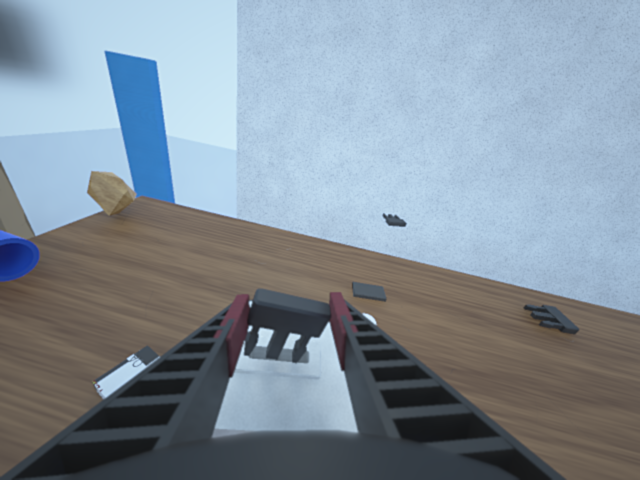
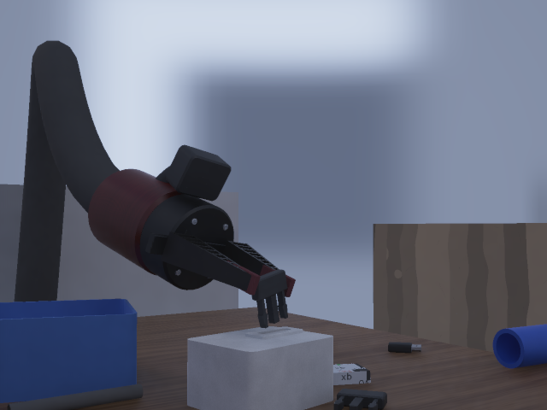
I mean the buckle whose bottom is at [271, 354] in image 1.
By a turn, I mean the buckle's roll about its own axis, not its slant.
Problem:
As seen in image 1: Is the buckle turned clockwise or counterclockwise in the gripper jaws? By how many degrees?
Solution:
0°
